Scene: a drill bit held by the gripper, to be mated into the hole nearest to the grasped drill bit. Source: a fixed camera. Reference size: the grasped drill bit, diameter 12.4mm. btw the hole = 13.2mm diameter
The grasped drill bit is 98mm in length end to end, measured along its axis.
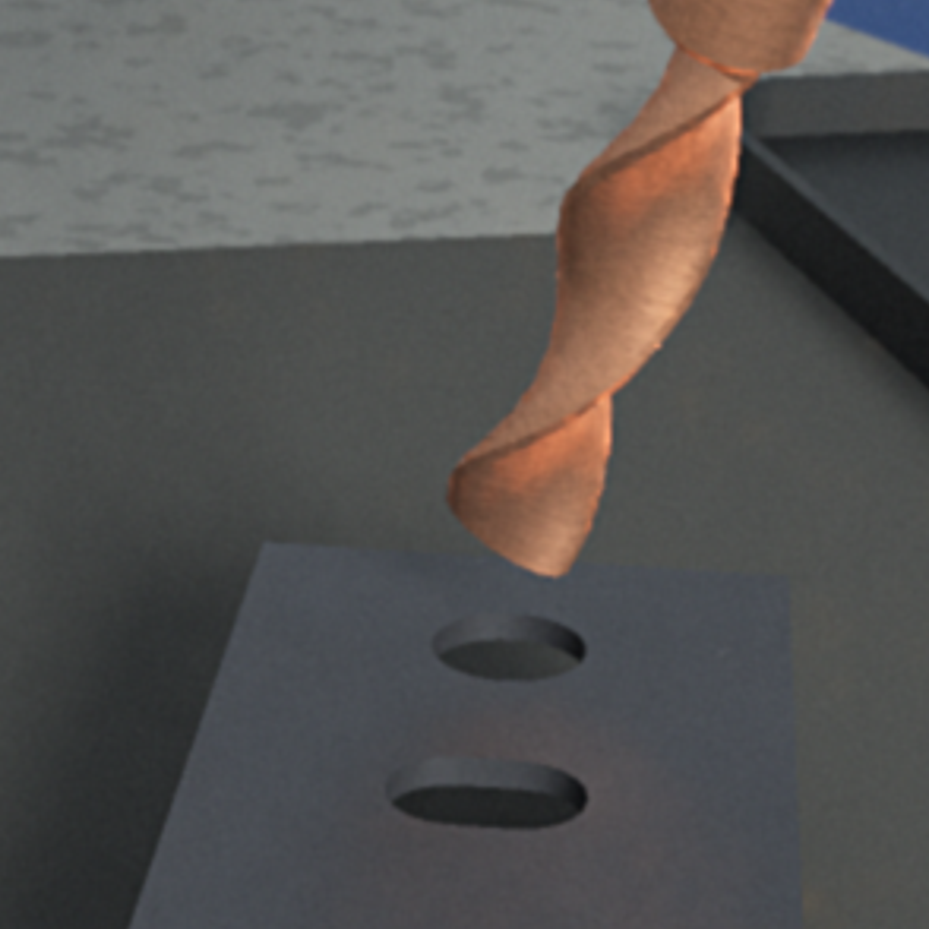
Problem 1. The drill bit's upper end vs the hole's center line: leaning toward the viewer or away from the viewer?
toward

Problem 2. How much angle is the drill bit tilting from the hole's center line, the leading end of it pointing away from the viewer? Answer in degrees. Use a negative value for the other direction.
21

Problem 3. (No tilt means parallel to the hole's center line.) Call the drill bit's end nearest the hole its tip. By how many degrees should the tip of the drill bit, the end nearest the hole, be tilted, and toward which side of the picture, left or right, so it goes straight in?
15° to the right

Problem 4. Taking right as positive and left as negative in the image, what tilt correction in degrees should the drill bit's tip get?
15°
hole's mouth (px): (508, 646)
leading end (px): (507, 531)
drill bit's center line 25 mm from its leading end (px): (599, 317)
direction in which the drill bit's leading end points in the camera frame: [-0.27, 0.71, 0.65]
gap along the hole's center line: 10.3 mm
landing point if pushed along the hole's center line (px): (502, 642)
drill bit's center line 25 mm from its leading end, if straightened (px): (518, 247)
